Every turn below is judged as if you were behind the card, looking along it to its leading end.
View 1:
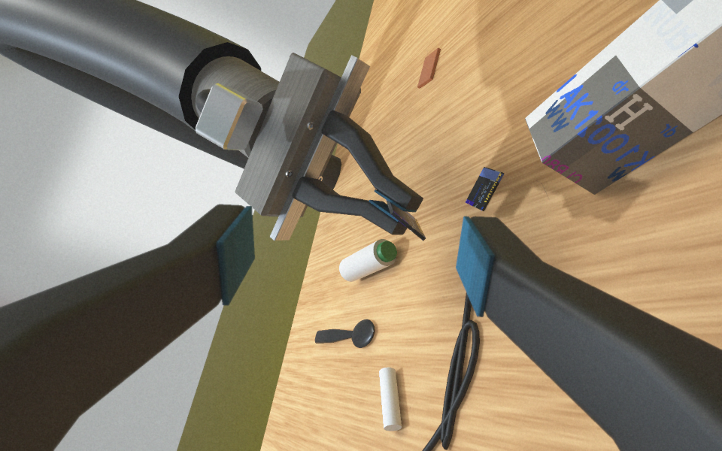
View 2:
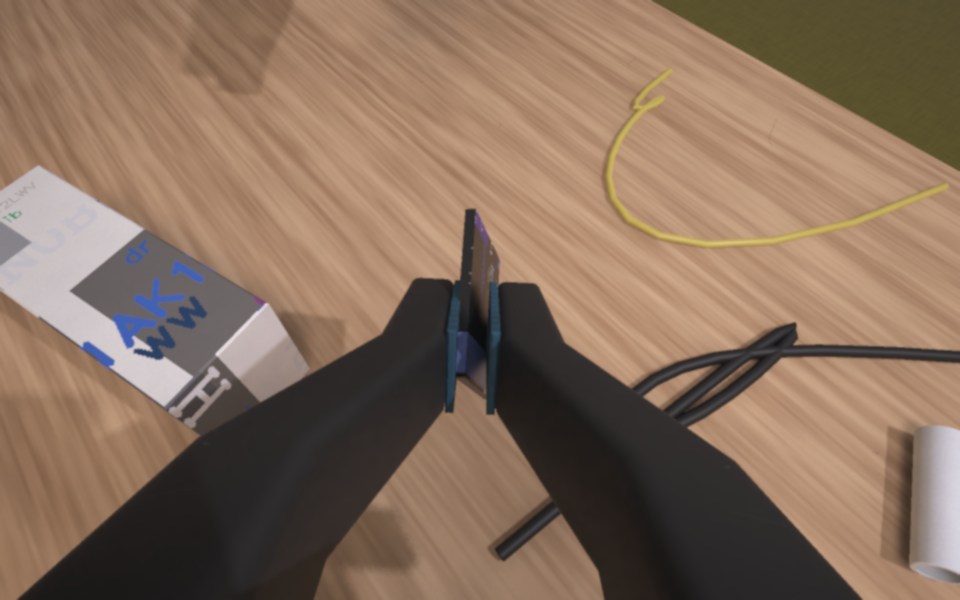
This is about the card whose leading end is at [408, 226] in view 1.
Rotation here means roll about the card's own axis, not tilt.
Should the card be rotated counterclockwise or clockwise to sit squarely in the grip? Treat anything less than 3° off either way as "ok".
Clockwise
